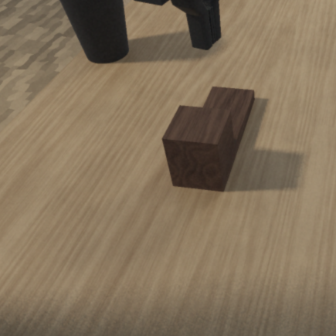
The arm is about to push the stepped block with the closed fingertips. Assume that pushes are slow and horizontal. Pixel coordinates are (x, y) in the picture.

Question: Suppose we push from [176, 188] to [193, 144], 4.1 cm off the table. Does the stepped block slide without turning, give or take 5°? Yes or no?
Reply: Yes
